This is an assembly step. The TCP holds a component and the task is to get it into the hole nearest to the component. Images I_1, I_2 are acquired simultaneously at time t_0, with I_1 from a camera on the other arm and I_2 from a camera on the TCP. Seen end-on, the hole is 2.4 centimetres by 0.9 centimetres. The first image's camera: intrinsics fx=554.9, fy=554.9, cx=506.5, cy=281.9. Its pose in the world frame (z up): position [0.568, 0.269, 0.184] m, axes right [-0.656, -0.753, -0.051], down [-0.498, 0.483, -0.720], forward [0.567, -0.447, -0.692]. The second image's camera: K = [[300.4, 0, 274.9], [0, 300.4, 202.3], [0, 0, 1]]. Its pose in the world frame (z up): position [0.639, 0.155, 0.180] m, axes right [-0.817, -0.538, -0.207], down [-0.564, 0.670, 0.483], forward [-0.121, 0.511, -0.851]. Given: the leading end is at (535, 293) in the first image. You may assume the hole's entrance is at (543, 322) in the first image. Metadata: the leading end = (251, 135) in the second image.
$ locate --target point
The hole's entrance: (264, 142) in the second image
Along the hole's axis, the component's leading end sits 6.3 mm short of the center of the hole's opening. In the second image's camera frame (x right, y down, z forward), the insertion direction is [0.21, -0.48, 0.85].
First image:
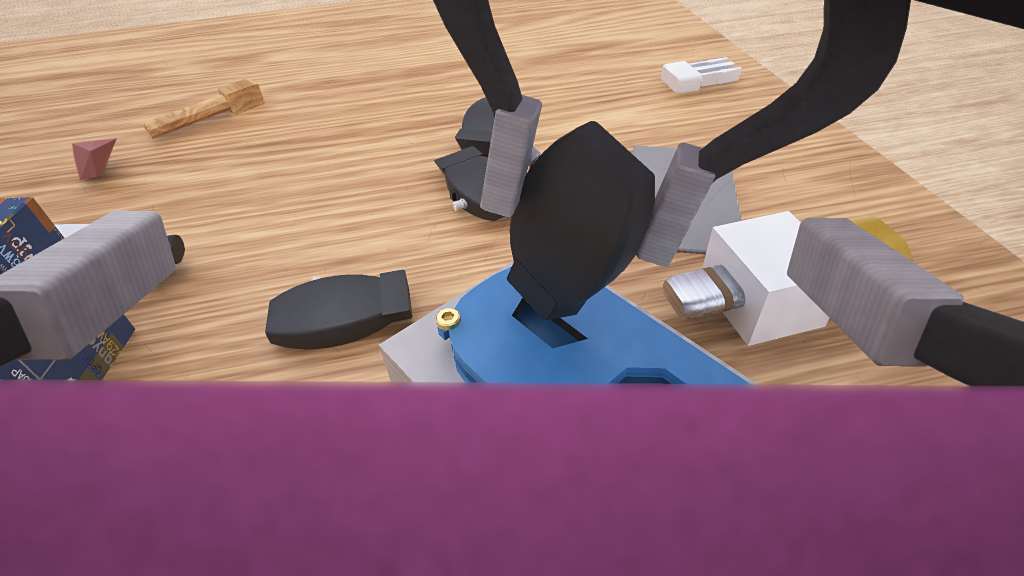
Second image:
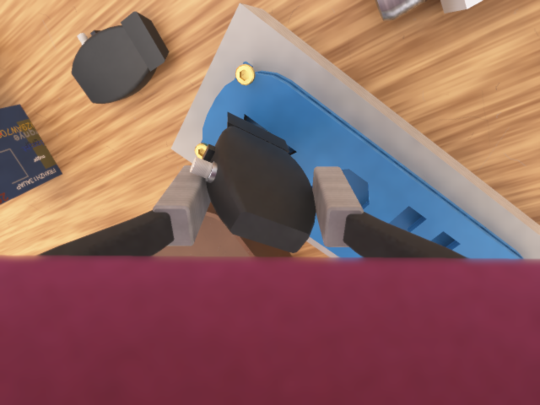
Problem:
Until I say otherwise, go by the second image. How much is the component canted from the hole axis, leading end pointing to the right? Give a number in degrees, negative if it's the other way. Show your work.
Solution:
Leading end at (251, 135)
50 mm back along its center line: (270, 228)
If it were straight, that would be at (188, 203)
The difference has a component of 74.9 px to the right
At about 4.34 px/mm, that's 74.9 / 4.34 = 17.3 mm
Its tail end leans asin(17.3 / 50) = 20° that way, so its leading end points to the left
Answer: -20
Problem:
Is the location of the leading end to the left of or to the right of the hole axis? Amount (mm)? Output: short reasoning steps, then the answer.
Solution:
Leading end at (251, 135), hole at (264, 142)
Gap along the axis ≈ 6.3 mm
Pushed straight in, it lands at (256, 130)
Its miss has a component of 8.2 px to the left
Scale that way ≈ 2.57 px/mm
Offset = 8.2 / 2.57 = 3.2 mm
Answer: 3.2 mm left
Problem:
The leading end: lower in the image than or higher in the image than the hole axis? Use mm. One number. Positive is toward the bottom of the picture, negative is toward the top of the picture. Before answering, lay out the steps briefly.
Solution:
Leading end at (251, 135), hole at (264, 142)
Gap along the axis ≈ 6.3 mm
Pushed straight in, it lands at (256, 130)
Its miss has a component of 11.2 px toward the top of the picture
Scale that way ≈ 2.59 px/mm
Offset = 11.2 / 2.59 = 4.3 mm
Answer: -4.3
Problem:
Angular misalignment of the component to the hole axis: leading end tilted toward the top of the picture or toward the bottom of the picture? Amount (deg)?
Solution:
7 deg up
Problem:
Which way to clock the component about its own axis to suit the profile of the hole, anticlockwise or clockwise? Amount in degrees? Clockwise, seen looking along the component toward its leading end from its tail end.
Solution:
3 deg clockwise
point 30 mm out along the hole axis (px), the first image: (543, 235)
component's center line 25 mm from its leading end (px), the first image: (567, 237)
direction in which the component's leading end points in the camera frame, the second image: [-0.14, -0.59, 0.79]
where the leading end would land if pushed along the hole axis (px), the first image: (536, 309)
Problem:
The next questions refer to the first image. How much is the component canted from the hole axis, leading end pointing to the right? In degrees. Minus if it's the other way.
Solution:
-18
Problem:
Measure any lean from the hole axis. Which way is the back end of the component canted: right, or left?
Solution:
It's canted right.
